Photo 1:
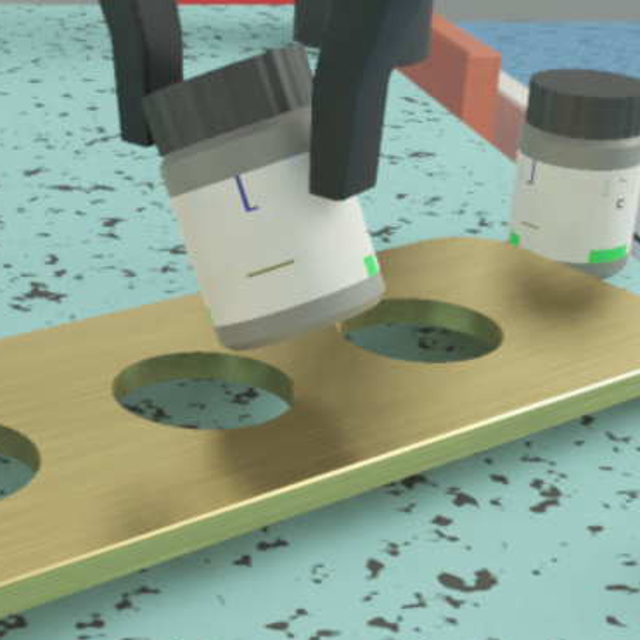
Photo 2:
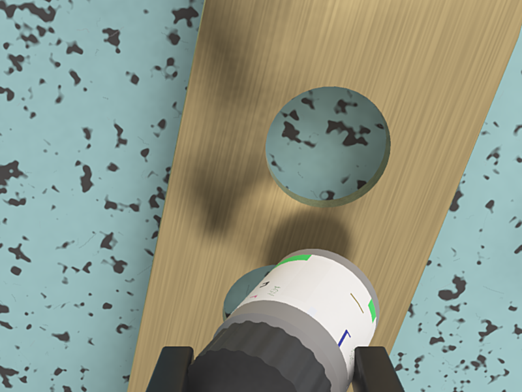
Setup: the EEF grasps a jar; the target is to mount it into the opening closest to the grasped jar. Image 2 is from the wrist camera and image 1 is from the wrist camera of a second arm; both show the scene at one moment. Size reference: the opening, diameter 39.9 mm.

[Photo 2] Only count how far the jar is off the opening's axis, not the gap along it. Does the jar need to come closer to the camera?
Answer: No.
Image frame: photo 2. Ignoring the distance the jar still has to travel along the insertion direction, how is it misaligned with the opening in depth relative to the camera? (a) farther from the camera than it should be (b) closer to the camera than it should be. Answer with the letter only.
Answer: b
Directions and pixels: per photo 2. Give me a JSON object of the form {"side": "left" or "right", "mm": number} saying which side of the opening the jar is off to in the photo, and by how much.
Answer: {"side": "right", "mm": 16}
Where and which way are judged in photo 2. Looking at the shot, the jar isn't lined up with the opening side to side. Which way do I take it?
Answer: Left
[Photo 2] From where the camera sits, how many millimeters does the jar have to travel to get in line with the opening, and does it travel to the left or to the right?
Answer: 16 mm, to the left
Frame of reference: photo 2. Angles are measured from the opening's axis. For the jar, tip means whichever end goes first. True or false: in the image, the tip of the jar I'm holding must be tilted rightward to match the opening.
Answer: False
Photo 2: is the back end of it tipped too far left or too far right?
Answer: left
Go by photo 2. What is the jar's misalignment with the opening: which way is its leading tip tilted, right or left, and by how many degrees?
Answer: Right, 26 degrees
